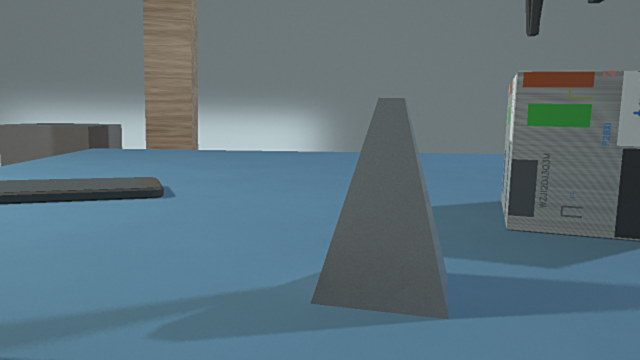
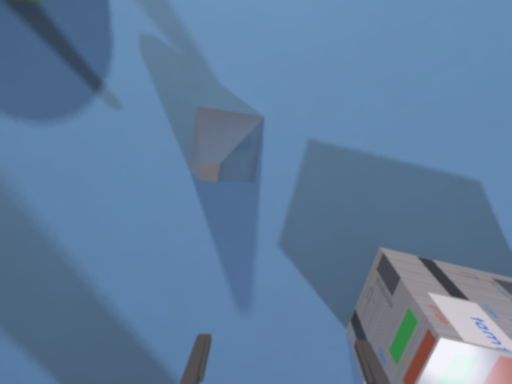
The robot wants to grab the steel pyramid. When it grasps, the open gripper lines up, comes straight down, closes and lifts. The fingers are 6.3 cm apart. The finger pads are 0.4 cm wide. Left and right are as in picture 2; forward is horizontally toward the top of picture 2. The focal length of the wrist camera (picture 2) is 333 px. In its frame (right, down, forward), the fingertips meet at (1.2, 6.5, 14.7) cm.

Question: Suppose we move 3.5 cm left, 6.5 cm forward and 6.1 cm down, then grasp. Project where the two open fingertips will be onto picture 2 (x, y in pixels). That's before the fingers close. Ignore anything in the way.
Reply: (162, 161) and (274, 164)

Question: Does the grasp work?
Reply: Yes

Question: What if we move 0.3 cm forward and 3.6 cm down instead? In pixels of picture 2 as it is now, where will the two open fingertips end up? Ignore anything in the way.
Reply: (221, 284) and (338, 288)

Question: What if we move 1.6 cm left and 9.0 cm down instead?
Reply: (209, 243) and (299, 246)

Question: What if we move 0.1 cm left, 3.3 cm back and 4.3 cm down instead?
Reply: (223, 329) and (329, 333)
